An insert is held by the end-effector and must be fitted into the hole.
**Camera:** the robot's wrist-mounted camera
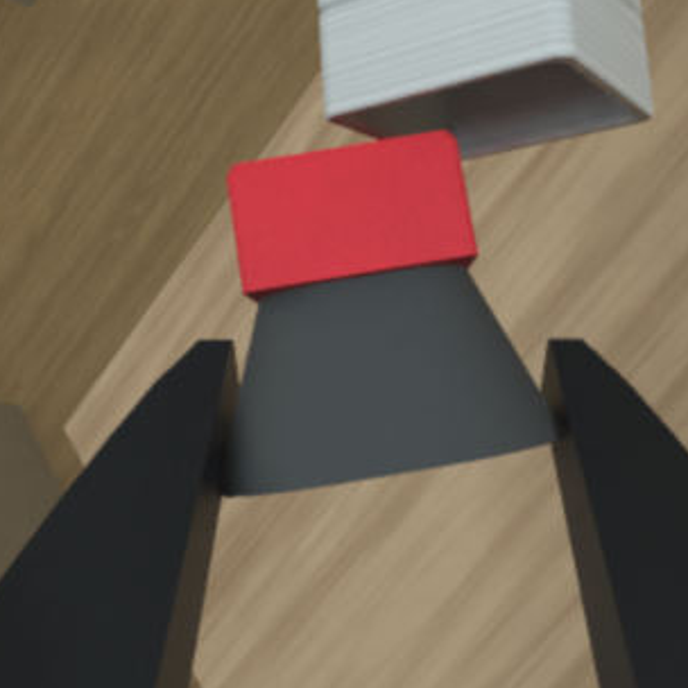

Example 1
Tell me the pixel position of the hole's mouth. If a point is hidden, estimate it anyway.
[495, 119]

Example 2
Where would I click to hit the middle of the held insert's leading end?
[344, 173]

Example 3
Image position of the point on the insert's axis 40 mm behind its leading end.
[390, 455]

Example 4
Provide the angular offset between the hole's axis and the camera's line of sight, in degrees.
73°

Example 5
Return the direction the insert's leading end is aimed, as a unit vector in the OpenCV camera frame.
[-0.16, -0.97, 0.17]

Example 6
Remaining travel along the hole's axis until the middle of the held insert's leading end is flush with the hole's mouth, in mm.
5.0 mm

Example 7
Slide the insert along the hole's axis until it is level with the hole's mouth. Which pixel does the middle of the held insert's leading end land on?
[342, 139]

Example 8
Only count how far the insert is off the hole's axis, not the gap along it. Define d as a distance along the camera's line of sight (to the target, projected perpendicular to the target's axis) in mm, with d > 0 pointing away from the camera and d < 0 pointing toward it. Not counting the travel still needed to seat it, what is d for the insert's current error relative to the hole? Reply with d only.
4.0

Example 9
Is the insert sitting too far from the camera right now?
Yes

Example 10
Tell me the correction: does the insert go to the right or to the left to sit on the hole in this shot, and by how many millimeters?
To the right, 21.8 millimeters

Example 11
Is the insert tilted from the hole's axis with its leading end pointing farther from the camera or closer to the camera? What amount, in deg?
closer, 1°

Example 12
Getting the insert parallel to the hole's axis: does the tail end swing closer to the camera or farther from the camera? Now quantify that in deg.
closer, 1°

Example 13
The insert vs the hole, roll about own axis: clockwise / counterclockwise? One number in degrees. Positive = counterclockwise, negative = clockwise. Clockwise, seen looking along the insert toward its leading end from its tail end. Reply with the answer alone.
-33

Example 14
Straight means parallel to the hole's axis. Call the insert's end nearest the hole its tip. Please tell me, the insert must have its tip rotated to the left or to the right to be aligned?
To the right.
